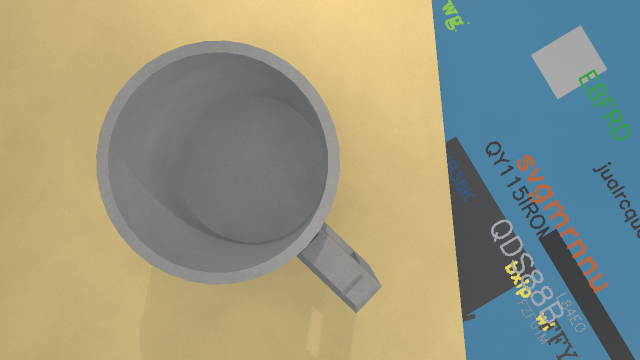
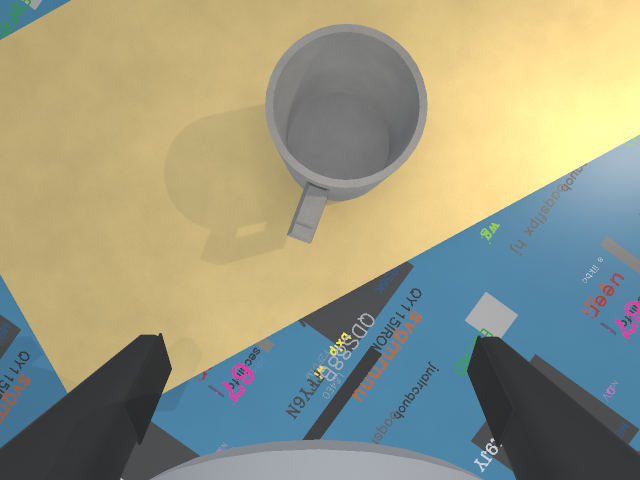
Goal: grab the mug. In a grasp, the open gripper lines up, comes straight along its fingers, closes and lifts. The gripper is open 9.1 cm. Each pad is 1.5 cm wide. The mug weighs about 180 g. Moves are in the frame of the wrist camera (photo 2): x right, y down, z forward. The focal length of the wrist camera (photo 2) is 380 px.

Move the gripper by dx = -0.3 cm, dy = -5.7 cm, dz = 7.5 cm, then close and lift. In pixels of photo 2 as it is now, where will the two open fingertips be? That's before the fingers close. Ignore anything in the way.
(221, 193) and (404, 194)

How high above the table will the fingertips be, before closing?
5.9 cm

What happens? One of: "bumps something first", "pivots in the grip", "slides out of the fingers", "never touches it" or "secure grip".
secure grip

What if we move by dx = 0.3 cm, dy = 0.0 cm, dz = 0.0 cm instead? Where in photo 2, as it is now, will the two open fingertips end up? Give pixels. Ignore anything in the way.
(178, 351) and (483, 353)

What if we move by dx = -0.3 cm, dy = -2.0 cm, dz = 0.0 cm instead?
(157, 285) and (461, 287)

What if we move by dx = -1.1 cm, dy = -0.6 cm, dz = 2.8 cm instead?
(168, 313) and (412, 315)

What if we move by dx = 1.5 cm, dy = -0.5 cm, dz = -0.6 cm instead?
(212, 338) and (534, 340)
